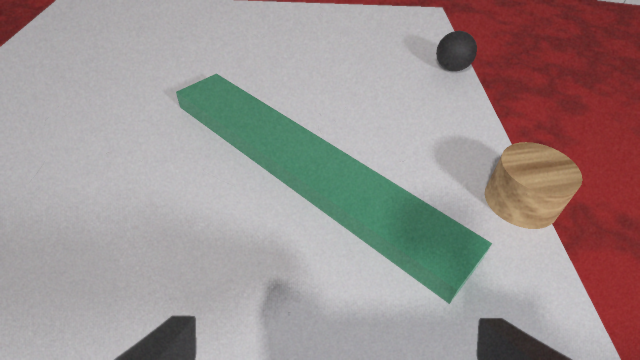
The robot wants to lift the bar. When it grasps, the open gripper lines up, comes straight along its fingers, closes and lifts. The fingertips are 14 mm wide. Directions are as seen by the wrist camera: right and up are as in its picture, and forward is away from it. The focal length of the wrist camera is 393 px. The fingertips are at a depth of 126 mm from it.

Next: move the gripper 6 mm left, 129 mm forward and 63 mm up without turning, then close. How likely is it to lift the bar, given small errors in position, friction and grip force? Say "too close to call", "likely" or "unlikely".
unlikely
